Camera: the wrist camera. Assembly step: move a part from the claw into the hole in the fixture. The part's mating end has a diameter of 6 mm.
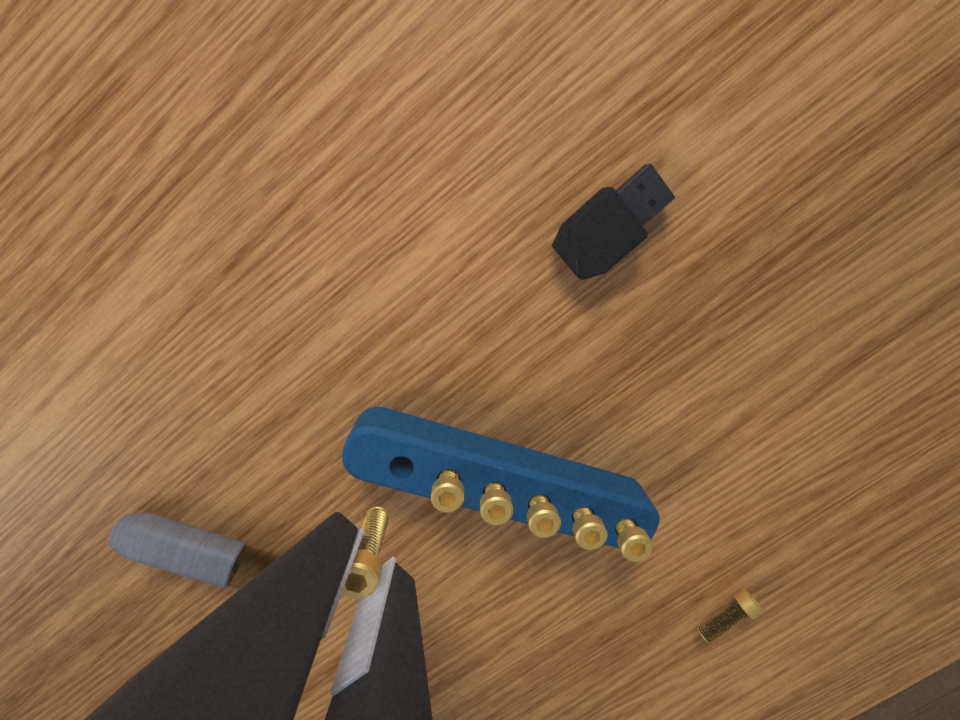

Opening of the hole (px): (401, 467)
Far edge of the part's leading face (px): (375, 525)
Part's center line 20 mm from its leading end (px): (359, 572)
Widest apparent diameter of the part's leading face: 22 px
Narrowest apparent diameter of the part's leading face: 19 px
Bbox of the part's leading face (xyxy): [366, 506, 389, 525]
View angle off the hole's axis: 29.8 degrees
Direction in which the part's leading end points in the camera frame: [0.00, -0.29, 0.96]
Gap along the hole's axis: 19.4 mm
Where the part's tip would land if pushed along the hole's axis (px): (389, 477)
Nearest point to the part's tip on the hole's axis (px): (391, 504)
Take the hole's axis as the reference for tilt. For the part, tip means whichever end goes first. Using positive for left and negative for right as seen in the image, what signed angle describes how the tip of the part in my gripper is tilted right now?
-1.6°
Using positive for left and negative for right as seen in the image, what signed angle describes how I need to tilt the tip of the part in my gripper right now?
1.6°
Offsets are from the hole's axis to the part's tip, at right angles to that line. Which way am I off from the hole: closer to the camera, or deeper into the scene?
Deeper into the scene.
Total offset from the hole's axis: 4.9 mm
